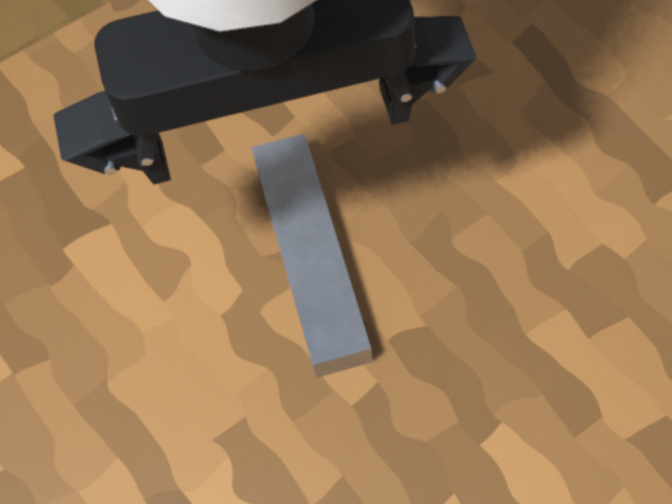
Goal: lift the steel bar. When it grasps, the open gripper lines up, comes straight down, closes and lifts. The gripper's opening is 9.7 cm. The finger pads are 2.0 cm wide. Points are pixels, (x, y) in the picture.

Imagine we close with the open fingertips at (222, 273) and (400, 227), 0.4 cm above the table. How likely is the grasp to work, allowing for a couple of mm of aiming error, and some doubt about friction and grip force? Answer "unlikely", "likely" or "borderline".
likely
